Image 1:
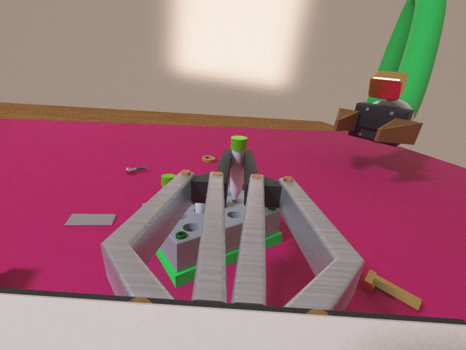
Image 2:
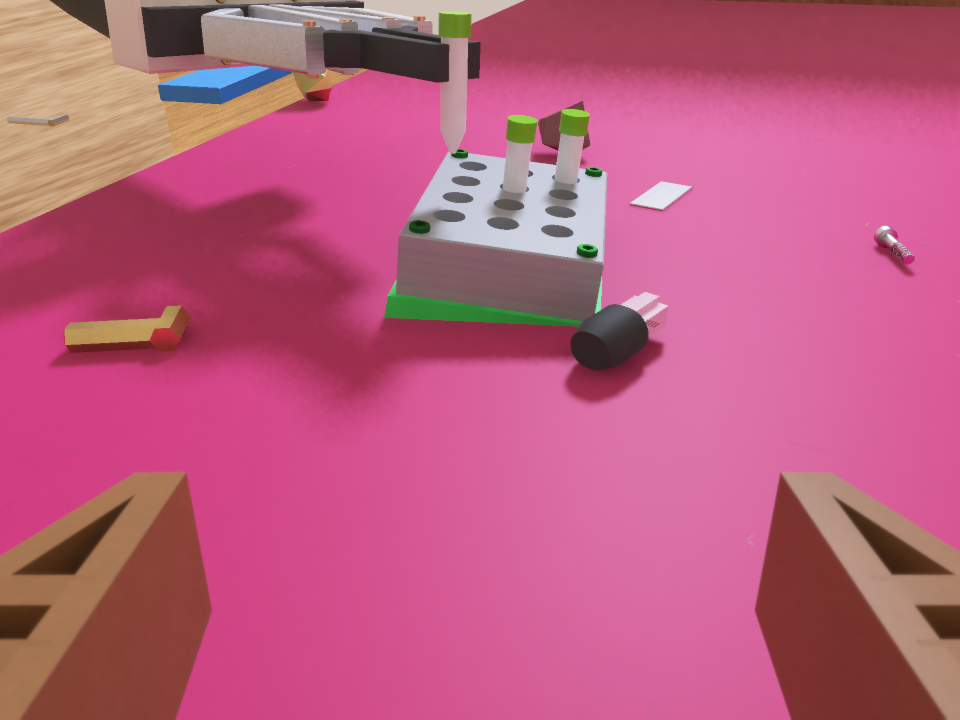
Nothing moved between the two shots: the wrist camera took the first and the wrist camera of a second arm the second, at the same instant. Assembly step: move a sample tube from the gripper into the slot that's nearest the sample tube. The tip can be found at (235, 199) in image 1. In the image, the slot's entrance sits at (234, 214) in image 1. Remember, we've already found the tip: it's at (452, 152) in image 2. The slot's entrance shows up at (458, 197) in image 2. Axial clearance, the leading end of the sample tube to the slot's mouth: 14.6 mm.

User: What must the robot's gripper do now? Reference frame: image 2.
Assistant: Tilt the sample tube's back end 4° right and 4° to the near side, pivoting on its tip. Move the sample tube 3.1 mm right and 3.3 mm to the near side. Then push it straight in.

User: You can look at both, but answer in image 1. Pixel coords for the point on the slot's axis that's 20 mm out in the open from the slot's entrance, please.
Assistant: (235, 189)

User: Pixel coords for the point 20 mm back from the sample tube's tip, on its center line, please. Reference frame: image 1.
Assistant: (236, 173)

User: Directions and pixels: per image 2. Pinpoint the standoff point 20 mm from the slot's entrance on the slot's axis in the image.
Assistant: (462, 141)

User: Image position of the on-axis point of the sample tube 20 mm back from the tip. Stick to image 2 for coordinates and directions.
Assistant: (453, 92)

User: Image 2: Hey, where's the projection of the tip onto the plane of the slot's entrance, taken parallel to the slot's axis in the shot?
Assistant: (449, 193)

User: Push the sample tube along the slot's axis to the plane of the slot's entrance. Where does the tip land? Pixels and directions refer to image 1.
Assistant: (234, 217)
